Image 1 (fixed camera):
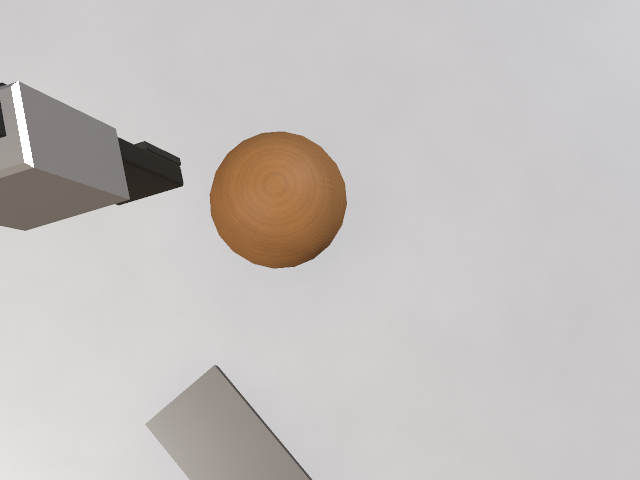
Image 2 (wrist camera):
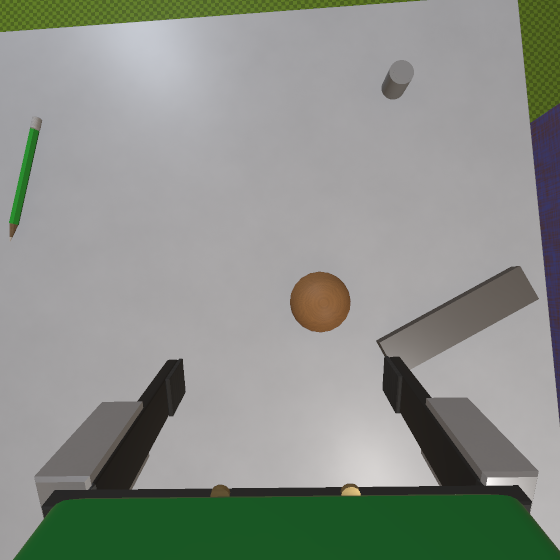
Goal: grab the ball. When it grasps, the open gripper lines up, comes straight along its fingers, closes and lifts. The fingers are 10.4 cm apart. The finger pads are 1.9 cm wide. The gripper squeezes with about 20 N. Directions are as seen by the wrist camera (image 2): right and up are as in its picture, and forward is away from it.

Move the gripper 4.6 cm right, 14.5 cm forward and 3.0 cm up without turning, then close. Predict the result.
It's held firmly, and lifts cleanly.

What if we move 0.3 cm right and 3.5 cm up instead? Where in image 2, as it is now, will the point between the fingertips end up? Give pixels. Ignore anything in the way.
(289, 306)

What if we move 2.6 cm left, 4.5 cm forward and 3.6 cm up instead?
(244, 299)

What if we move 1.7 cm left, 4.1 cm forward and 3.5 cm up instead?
(257, 302)

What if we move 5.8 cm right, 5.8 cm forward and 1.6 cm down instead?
(364, 372)
